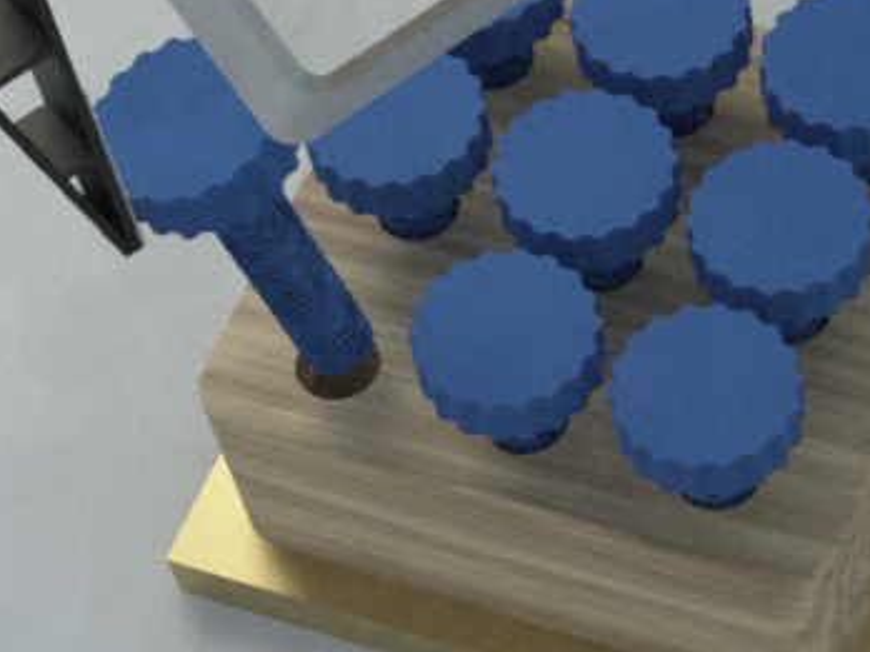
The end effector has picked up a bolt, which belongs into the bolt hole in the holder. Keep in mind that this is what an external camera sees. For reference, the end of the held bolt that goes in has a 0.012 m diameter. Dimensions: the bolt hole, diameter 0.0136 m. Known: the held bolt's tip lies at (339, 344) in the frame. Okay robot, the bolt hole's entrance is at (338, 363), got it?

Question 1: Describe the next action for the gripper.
Swing the bolt's rear end 10 degrees right, pivoting on its lower end. Shift the bolt 1.2 mm left. Then slide it straight in.
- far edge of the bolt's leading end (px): (330, 316)
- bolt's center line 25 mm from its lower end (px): (280, 257)
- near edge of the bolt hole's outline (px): (348, 397)
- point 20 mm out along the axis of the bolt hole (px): (314, 291)
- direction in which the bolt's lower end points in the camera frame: [0.21, 0.44, 0.87]
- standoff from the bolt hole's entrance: 4.2 mm
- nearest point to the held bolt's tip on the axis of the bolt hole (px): (333, 348)
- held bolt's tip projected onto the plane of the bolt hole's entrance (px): (344, 359)
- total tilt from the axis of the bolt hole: 10 degrees
